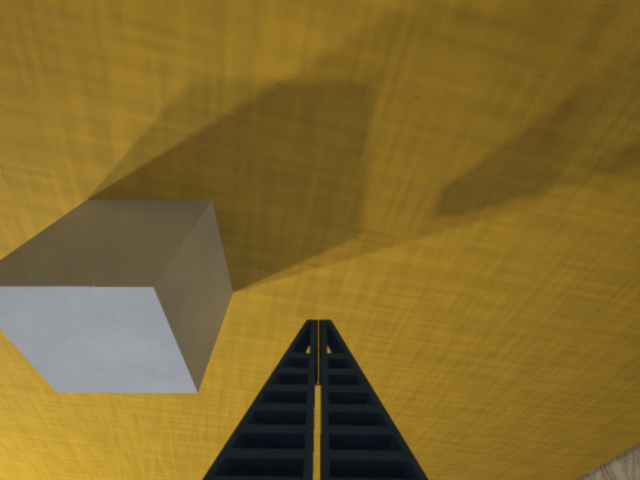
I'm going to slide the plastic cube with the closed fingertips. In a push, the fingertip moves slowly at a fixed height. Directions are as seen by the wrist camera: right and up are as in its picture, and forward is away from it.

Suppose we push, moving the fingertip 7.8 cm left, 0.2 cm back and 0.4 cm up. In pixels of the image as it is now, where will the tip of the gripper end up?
(131, 320)

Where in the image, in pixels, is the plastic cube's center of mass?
(138, 290)

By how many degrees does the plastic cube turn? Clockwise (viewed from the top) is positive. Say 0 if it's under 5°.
0

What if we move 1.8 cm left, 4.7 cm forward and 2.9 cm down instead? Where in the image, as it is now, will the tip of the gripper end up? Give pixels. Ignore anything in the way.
(288, 356)

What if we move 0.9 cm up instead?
(318, 307)
